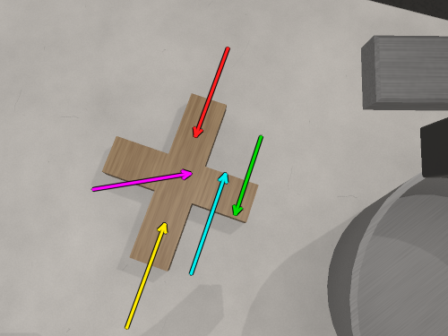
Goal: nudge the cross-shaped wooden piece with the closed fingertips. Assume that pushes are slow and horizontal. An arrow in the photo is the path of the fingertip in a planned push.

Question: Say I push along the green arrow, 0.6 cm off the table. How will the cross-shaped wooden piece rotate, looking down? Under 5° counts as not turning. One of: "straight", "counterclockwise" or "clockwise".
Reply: clockwise
